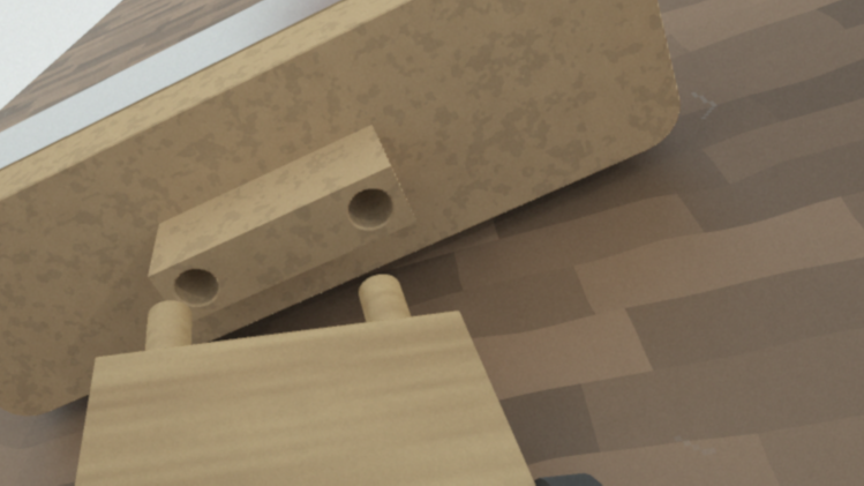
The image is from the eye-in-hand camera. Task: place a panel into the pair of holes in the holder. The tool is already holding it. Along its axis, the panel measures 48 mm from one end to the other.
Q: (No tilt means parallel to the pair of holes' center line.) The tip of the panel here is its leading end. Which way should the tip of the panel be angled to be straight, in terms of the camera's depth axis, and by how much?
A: Away from the camera, 7.7°
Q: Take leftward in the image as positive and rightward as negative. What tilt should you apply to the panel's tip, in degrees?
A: -2.4°
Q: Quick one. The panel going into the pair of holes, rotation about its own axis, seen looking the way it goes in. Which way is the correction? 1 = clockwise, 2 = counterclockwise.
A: 2
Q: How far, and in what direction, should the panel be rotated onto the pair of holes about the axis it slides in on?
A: 22.5 degrees counterclockwise
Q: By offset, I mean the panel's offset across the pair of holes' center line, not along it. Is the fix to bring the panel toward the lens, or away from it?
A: Toward the lens, 2.6 mm.
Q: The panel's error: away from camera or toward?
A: Away from the camera.
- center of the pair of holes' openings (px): [282, 249]
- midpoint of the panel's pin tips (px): [275, 299]
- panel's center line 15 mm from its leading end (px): [286, 382]
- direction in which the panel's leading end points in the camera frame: [-0.13, -0.55, 0.83]
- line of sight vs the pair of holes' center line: 34.1 deg
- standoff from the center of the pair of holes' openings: 9.4 mm
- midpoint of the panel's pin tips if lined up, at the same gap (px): [285, 284]
